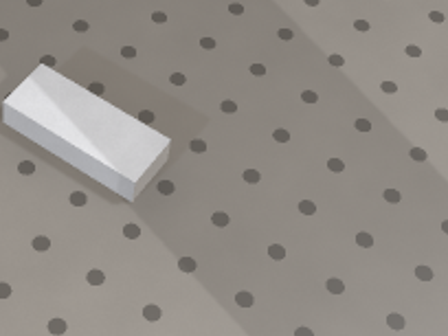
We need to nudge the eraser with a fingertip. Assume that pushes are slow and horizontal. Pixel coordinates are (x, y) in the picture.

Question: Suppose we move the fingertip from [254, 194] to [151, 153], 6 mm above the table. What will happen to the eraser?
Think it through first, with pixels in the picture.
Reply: In the picture, it goes mostly left.
The center of mass is at [85, 131].
The push's line passes through the center of mass.
Pushing left, through the center of mass, slides it with almost no turn.
Answer: It slides along with almost no turn.
